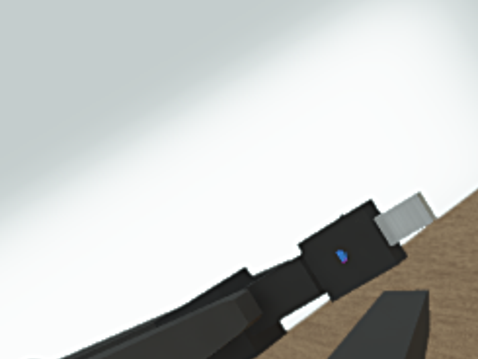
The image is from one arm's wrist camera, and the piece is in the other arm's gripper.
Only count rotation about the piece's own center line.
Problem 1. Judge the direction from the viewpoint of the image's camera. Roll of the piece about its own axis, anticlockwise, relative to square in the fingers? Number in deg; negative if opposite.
0
